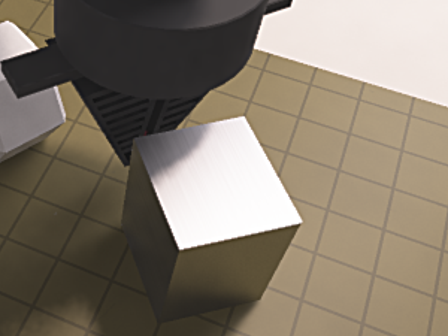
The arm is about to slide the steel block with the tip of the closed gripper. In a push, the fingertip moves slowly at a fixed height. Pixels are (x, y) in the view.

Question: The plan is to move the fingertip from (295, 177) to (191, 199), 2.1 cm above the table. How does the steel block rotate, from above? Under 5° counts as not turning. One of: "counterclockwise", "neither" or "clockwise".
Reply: counterclockwise
